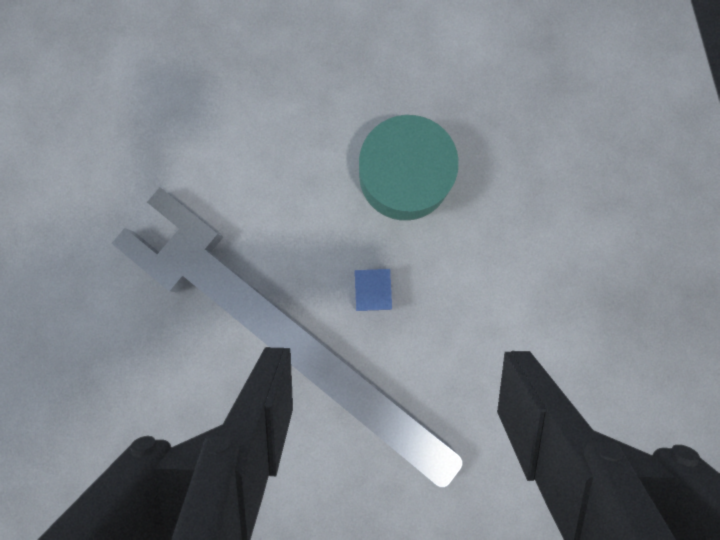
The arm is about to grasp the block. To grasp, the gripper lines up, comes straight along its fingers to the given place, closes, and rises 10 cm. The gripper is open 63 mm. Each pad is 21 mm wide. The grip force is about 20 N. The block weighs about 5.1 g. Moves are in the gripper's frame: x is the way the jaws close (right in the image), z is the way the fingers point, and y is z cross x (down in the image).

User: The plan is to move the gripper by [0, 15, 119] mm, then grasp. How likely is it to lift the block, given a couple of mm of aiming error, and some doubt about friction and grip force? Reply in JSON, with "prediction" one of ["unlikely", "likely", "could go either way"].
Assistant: {"prediction": "could go either way"}

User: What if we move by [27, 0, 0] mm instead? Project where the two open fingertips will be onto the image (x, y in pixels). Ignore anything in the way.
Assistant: [381, 380] and [590, 383]

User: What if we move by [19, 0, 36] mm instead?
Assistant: [355, 327] and [522, 329]
